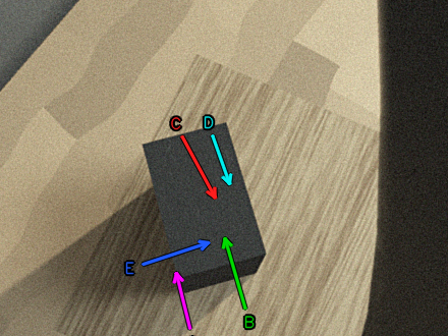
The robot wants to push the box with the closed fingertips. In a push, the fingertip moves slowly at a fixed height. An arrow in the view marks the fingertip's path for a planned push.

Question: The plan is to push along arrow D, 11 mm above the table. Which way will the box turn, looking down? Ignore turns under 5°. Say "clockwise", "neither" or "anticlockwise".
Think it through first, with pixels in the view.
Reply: The push goes from (212, 135) to (229, 183).
In the view, it goes mostly down.
The center of mass is at (204, 214). Projected to the push's height, it's at (204, 224).
The push's line passes right of the center of mass.
Pushing down, right of the center of mass, turns it clockwise.
Answer: clockwise
